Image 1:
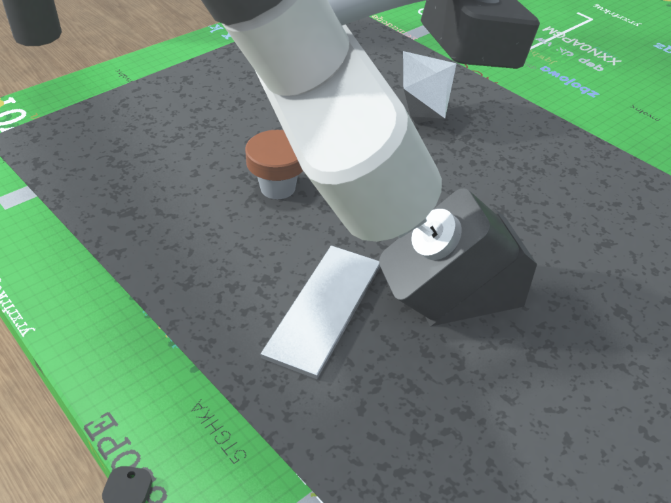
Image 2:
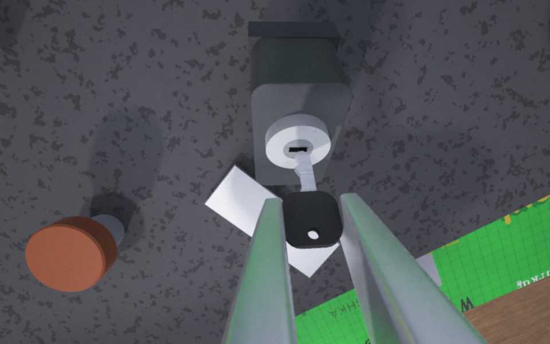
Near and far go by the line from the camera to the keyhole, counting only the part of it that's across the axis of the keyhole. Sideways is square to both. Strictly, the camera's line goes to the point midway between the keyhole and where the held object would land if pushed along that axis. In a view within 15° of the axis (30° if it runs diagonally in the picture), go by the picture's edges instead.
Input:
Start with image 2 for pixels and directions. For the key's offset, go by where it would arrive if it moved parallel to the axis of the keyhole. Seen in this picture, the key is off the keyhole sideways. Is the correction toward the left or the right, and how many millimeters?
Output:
Toward the left, 0.9 mm

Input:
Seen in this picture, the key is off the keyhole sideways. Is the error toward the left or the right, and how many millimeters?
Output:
Toward the right, 0.9 mm

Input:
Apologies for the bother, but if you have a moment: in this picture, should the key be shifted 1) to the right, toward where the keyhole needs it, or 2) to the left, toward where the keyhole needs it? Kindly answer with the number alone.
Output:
2

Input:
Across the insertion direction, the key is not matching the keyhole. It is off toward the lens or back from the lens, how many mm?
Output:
Back from the lens, 1.2 mm.

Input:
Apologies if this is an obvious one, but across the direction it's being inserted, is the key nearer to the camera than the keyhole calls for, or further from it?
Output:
further
